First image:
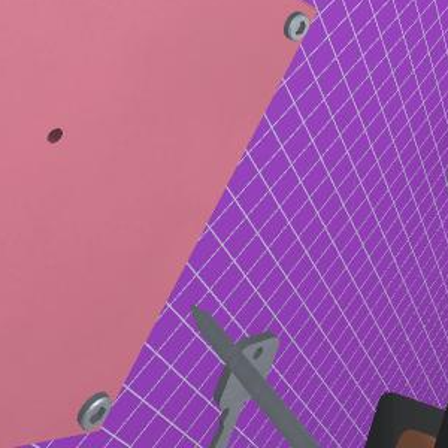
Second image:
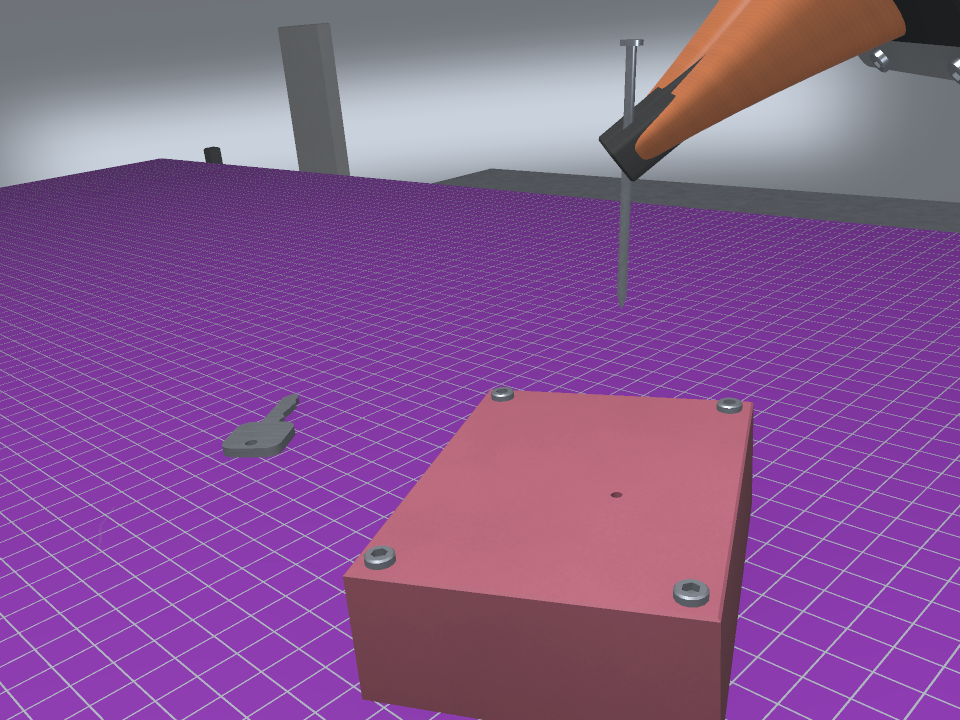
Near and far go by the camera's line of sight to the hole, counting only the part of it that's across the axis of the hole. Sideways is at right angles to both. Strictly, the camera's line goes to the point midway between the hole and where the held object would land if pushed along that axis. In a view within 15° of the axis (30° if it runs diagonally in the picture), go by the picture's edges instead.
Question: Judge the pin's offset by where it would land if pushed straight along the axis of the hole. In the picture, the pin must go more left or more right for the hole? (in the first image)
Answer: More right
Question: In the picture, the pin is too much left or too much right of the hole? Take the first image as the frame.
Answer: Too much left
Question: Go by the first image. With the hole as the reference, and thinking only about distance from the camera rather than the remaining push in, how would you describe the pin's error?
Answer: Closer to the camera than the target
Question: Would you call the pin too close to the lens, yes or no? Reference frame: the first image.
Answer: Yes
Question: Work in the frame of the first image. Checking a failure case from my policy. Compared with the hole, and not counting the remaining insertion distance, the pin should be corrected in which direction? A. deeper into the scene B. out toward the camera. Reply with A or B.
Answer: A
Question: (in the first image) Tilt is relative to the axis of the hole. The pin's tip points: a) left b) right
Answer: b
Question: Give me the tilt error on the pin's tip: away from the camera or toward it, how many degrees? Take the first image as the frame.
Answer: Away from the camera, 3°
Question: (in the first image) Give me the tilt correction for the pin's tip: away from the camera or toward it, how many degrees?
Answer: Toward the camera, 3°
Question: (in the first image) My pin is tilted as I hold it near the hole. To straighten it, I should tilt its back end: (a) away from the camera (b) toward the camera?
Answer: a
